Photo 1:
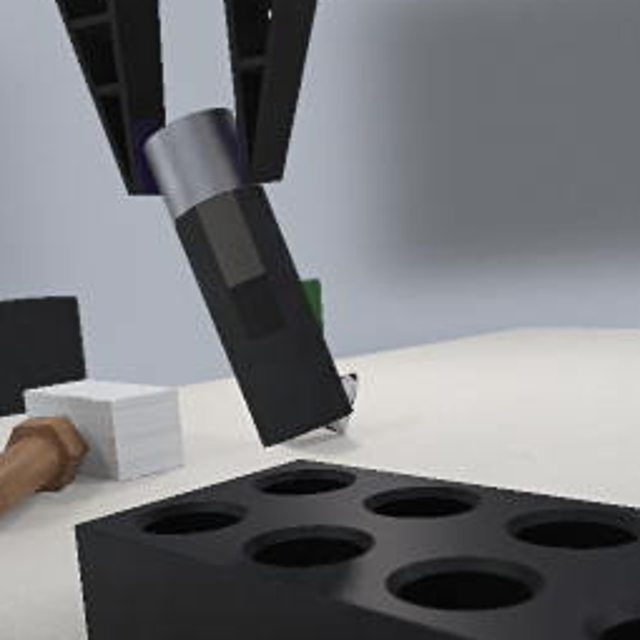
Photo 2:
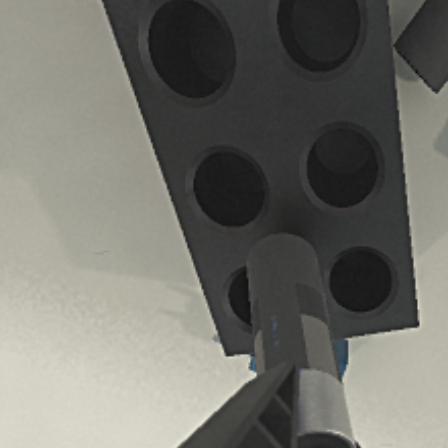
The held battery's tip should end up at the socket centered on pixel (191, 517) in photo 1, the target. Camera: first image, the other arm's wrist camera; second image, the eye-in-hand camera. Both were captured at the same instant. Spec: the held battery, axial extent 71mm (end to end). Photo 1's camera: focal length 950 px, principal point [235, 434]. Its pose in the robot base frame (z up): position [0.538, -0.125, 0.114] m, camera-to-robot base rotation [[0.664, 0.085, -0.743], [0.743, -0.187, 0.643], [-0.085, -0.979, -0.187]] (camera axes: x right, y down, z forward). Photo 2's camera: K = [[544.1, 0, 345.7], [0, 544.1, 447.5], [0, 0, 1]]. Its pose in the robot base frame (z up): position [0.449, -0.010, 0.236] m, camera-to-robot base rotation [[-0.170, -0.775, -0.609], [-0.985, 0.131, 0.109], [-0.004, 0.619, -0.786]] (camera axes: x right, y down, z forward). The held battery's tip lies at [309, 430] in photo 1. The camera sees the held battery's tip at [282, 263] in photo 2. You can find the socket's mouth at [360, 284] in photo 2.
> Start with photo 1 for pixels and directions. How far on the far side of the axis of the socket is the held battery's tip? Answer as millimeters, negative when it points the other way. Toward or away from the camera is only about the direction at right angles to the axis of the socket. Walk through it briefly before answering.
Photo 1: leading end at [309, 430], socket at [191, 517]
Photo 2: leading end at [282, 263], socket at [360, 284]
Let g be the gap along the axis, d the offset away from photo 1's camera, and s the offset to the right in photo 1
s ≈ 27.1 mm
In photo 1 it looks 16.0 mm out along the axis: 0.96 g + 0.27 d - 0.02 s = 16.0
In photo 2 it looks -7.2 mm out along the axis: 0.37 g + 0.76 d - 0.53 s = -7.2
Solving: g = 16.9 mm, d = 1.2 mm
So: 1.2
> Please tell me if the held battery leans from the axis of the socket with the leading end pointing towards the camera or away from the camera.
towards
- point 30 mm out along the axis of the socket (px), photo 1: [178, 381]
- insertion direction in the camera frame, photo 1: [0.08, 0.98, 0.19]
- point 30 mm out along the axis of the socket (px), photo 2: [362, 323]
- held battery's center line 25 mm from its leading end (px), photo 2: [290, 321]
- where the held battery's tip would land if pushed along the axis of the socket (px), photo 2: [287, 245]
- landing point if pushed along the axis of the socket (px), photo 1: [314, 504]
